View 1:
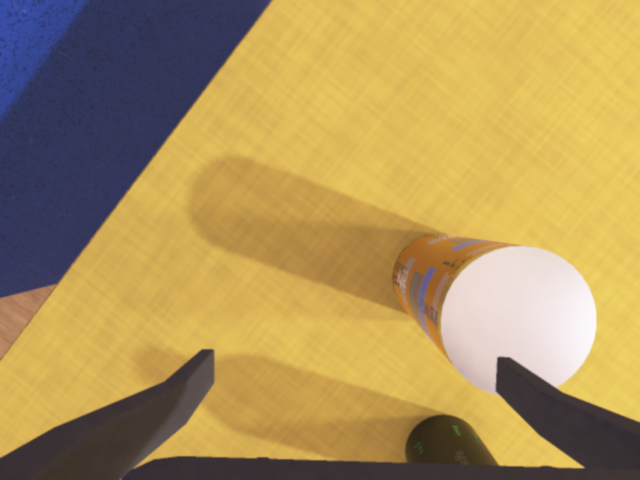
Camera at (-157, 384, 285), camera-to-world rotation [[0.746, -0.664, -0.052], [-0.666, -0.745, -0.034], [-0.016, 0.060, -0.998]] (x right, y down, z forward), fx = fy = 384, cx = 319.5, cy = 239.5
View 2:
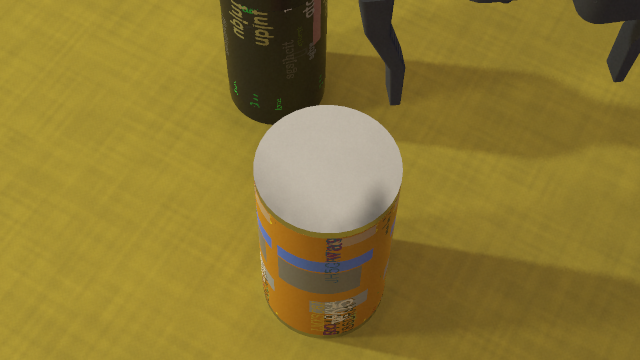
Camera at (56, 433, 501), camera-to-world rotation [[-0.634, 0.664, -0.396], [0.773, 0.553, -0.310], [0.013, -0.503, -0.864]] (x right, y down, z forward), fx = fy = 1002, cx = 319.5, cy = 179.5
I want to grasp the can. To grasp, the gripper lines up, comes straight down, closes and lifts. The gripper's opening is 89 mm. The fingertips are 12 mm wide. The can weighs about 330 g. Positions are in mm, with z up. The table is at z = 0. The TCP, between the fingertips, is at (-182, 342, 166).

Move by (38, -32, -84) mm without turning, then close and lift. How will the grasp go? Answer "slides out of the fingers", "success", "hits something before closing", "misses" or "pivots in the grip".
hits something before closing
